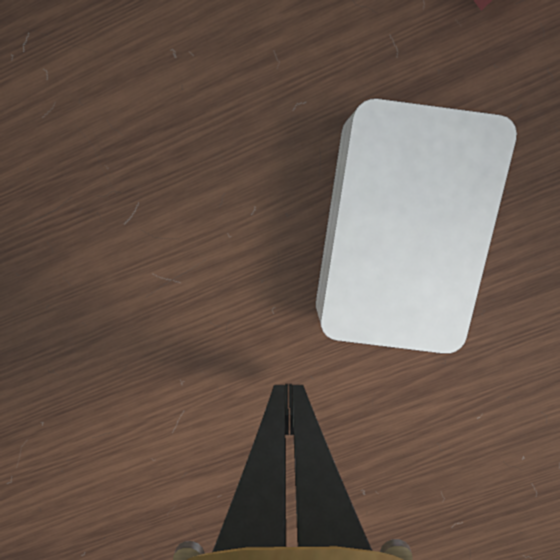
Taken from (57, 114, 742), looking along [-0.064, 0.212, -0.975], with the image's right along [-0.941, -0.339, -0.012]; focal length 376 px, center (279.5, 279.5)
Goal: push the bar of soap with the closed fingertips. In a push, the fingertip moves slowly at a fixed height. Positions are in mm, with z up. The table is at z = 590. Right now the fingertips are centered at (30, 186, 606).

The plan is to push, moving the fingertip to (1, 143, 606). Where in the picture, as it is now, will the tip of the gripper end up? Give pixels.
(398, 319)

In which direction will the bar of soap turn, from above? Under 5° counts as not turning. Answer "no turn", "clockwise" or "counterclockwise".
counterclockwise

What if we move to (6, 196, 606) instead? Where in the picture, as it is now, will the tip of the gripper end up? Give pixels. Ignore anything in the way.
(334, 433)
